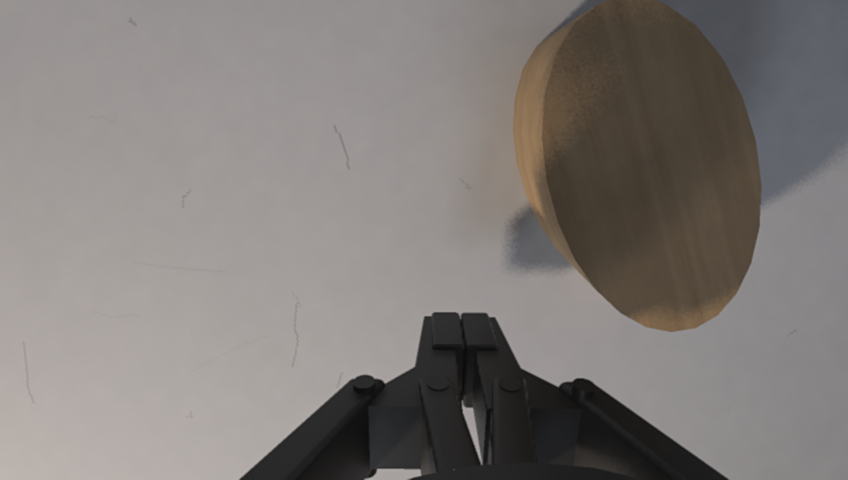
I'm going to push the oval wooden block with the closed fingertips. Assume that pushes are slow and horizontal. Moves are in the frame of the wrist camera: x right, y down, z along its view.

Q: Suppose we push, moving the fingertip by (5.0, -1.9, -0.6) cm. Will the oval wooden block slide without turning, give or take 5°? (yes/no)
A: no

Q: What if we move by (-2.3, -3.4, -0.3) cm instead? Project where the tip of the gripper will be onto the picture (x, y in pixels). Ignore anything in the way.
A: (379, 222)

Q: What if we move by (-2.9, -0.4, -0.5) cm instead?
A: (356, 330)

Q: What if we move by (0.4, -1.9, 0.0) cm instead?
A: (472, 276)
